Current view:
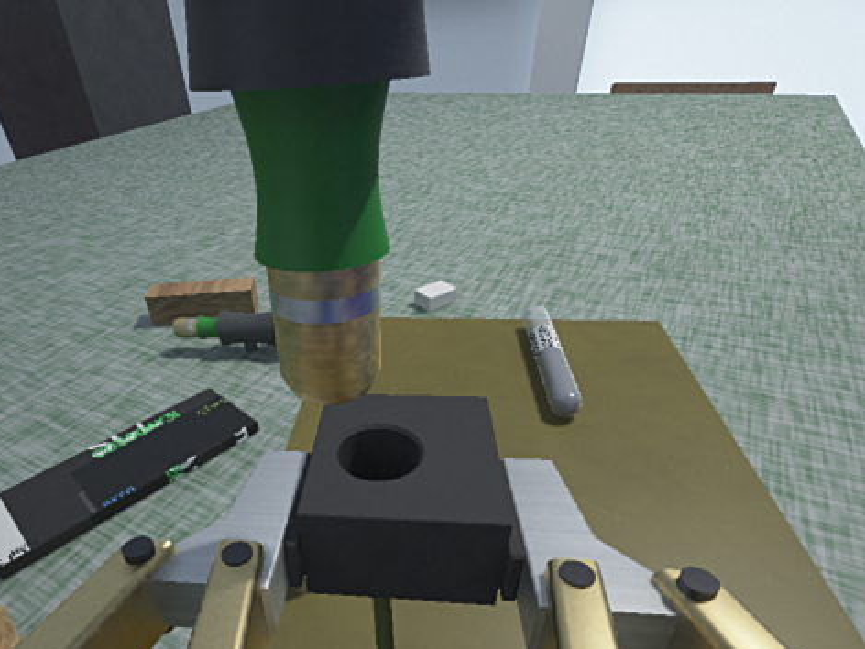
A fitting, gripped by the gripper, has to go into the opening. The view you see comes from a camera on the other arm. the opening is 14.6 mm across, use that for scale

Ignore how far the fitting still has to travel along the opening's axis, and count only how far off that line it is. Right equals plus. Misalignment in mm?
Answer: -6.6 mm
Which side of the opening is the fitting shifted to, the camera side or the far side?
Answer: The camera side, 12.5 mm.
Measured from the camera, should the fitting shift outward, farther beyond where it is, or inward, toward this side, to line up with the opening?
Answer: Outward
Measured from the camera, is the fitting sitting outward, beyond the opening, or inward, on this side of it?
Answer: Inward
